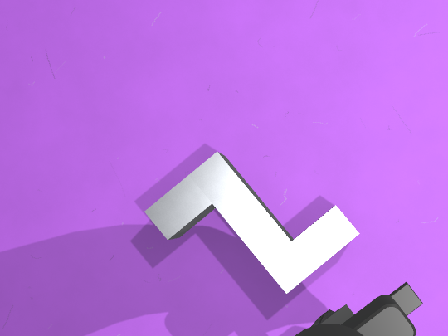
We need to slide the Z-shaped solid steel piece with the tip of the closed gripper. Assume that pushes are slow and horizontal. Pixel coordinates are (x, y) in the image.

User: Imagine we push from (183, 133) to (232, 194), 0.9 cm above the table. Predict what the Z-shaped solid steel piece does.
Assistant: It slides along with almost no turn.
